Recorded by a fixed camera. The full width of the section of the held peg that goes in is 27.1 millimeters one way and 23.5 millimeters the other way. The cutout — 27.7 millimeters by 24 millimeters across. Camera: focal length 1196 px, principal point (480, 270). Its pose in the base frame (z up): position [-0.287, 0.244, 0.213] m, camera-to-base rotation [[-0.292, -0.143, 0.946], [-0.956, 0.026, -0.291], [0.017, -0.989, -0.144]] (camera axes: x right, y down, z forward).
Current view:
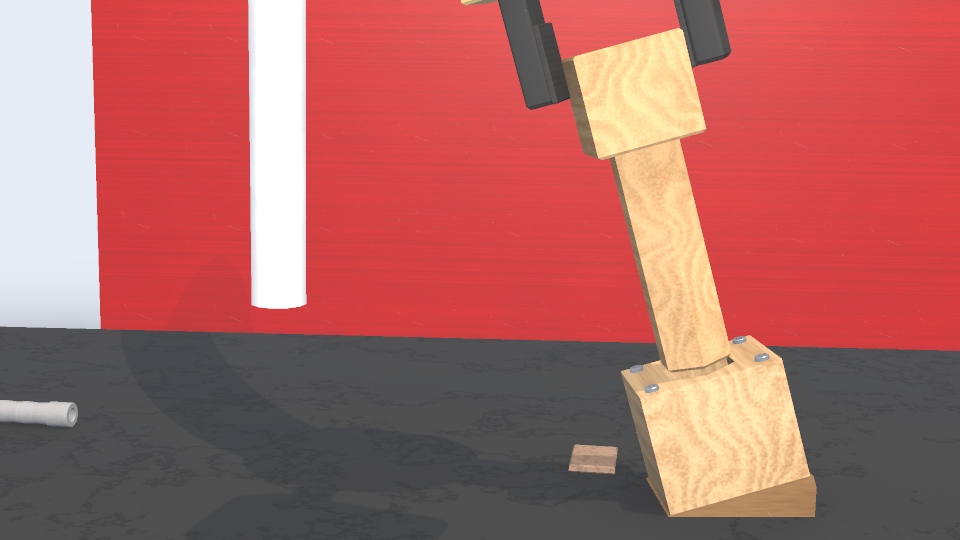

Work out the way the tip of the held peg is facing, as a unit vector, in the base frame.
[-0.07, -0.27, -0.96]
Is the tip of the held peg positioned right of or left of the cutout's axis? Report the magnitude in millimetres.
left, 0.2 mm
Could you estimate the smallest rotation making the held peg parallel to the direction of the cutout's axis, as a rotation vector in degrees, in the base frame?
[0, 0, 0]
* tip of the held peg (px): (696, 361)
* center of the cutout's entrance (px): (698, 366)
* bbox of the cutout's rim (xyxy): [663, 354, 733, 379]
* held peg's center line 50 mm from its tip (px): (663, 229)
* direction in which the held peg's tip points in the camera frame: [0.26, 0.95, 0.15]
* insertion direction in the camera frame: [0.26, 0.95, 0.15]
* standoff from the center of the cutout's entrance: 2.1 mm
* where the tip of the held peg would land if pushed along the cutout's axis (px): (697, 366)
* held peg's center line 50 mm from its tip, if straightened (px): (663, 229)
